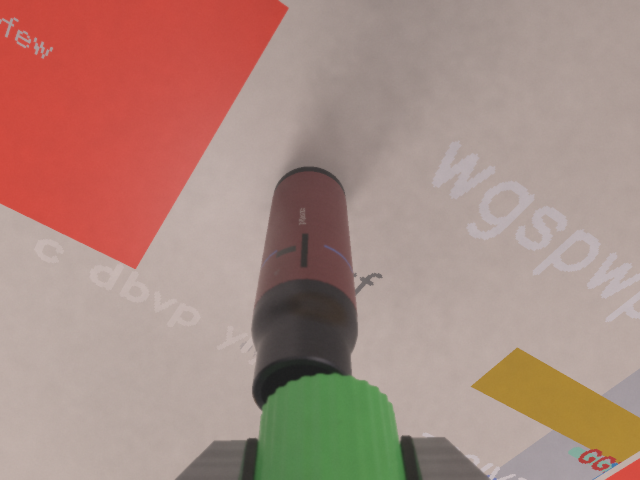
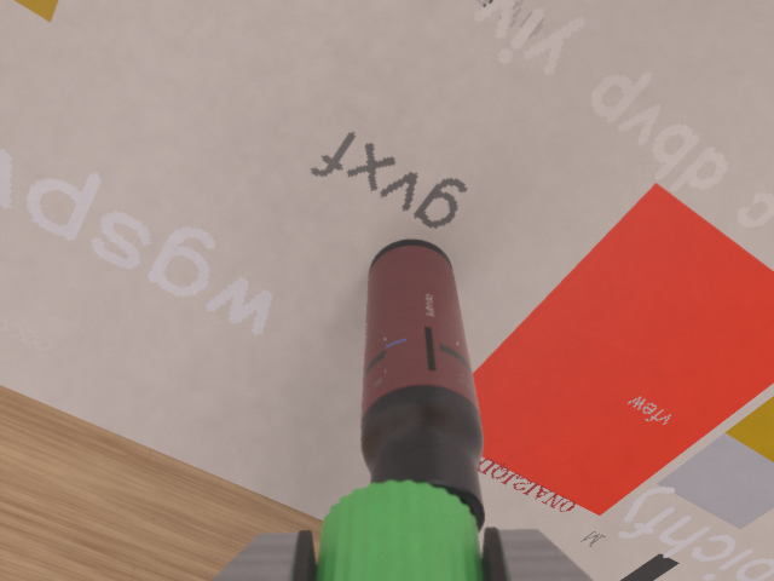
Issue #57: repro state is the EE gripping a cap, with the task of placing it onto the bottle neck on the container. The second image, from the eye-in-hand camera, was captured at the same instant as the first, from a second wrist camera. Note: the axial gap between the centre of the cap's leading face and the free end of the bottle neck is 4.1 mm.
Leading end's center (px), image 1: (327, 419)
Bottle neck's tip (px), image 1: (302, 394)
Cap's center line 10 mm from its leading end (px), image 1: (329, 470)
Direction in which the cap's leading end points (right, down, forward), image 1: [-0.01, -0.55, 0.84]
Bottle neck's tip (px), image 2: (427, 521)
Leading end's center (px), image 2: (399, 534)
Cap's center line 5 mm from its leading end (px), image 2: (399, 563)
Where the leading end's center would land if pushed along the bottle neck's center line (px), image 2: (398, 513)
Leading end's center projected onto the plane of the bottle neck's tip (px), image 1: (327, 401)

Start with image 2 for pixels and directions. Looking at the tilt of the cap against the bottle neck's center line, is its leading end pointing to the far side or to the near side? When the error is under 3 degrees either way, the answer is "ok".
ok

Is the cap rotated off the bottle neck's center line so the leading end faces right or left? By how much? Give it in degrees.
1 degree right

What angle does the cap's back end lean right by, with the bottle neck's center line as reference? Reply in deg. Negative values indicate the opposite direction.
-1

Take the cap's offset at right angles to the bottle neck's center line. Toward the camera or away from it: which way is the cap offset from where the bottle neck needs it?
Toward

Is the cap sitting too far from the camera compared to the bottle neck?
No

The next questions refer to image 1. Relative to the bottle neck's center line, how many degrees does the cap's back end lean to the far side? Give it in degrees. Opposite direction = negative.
1

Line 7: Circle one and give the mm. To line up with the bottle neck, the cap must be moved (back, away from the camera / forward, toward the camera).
Forward, toward the camera, 2.1 mm
